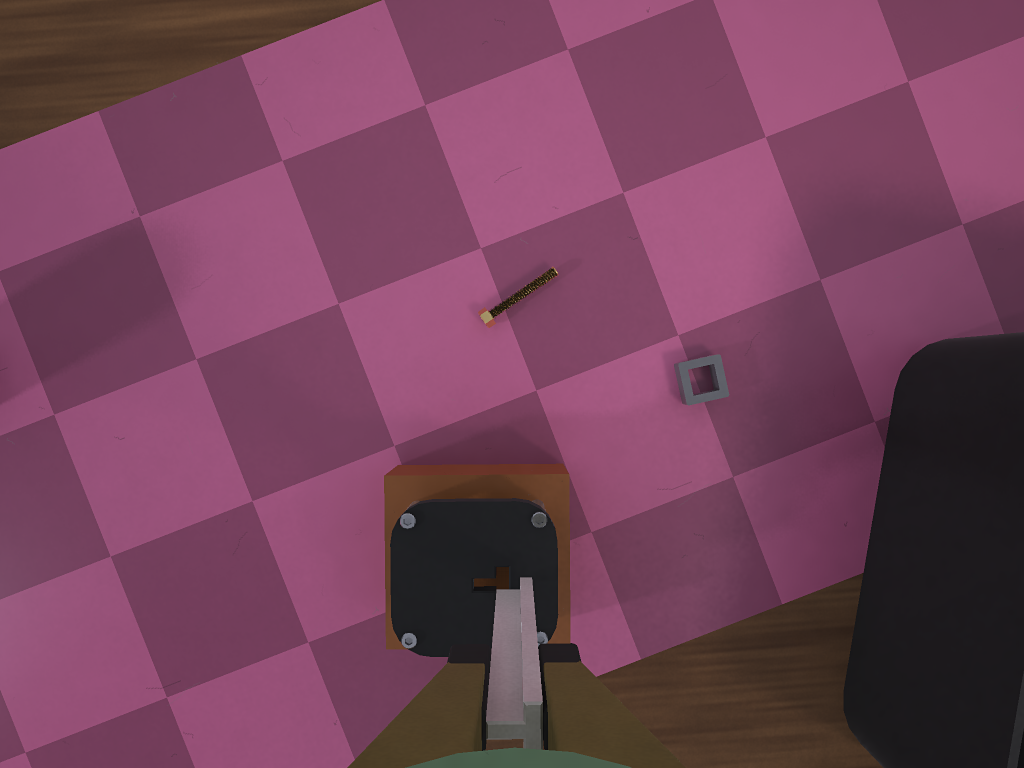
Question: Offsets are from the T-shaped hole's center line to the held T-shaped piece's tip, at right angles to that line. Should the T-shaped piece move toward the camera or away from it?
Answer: toward
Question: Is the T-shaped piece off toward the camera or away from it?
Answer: away
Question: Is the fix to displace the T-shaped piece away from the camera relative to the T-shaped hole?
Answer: No
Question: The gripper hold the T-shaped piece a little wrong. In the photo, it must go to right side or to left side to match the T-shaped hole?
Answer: Left side
